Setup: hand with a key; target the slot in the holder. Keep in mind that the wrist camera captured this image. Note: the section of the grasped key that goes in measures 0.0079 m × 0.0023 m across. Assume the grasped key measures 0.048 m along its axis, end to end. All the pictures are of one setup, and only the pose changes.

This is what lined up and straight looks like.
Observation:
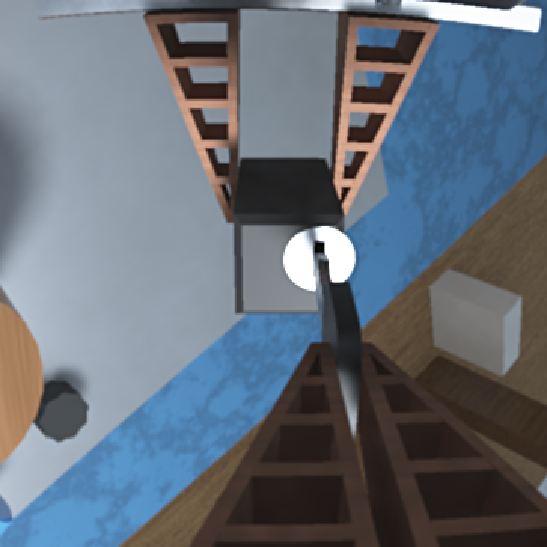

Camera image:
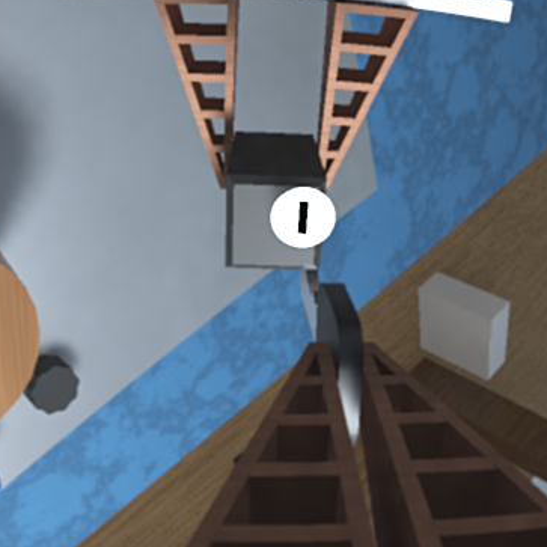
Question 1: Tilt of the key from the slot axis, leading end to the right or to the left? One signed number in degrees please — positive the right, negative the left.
-4
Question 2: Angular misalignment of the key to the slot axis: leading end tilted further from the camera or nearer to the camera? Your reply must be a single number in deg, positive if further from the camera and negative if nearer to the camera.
3
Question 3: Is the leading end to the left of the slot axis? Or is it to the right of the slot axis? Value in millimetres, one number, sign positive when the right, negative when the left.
-1.1
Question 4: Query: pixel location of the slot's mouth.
(303, 217)
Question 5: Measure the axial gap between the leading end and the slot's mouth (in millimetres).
17.1 mm

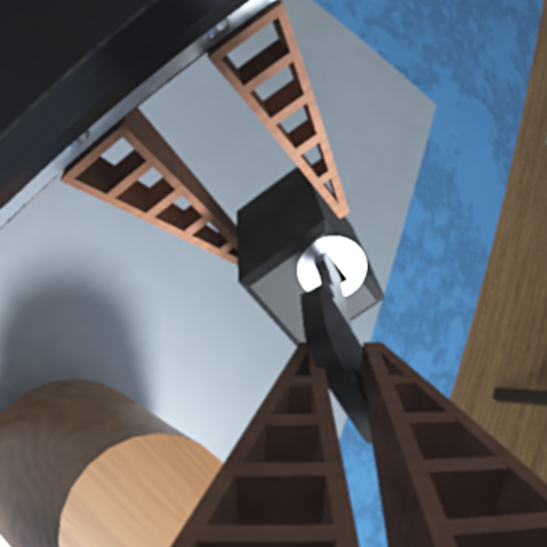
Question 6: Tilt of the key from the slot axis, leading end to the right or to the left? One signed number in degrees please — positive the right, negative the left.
3
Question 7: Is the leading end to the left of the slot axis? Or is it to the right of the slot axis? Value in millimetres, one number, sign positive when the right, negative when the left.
-0.8
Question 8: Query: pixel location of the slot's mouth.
(332, 268)
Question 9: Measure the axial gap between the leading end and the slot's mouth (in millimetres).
0.2 mm
